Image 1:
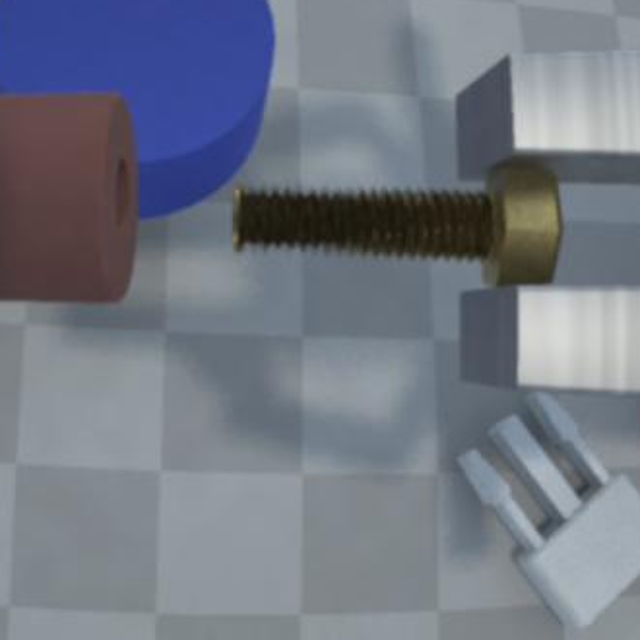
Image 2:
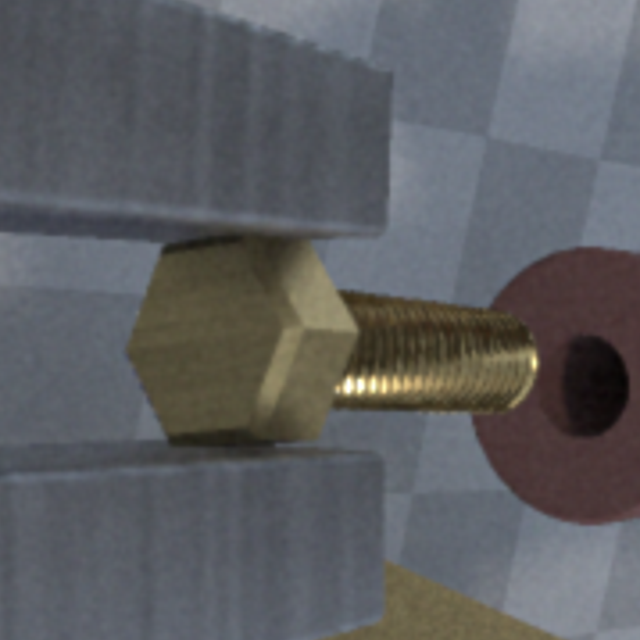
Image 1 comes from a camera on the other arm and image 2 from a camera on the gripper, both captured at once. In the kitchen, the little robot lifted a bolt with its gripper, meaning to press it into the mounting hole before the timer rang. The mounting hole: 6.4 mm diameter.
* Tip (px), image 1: (234, 217)
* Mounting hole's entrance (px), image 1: (122, 197)
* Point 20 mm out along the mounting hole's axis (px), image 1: (374, 197)
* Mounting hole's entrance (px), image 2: (582, 386)
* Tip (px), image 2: (495, 361)
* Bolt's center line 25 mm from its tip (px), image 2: (207, 339)
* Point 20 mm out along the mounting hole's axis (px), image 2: (396, 390)
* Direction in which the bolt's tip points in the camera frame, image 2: [0.38, 0.03, 0.92]
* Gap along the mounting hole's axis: 9 mm
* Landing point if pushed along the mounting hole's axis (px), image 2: (571, 361)
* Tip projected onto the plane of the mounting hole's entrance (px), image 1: (123, 217)
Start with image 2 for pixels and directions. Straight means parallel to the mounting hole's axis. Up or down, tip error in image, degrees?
Down 2°
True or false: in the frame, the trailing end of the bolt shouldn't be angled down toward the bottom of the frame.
False
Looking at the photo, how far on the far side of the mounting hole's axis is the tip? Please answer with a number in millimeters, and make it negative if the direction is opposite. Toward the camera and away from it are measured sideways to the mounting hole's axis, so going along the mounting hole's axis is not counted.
1
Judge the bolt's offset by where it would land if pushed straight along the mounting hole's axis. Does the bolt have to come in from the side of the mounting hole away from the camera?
Yes
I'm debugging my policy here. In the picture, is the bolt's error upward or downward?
Upward
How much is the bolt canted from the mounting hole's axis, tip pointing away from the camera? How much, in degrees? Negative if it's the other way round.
0
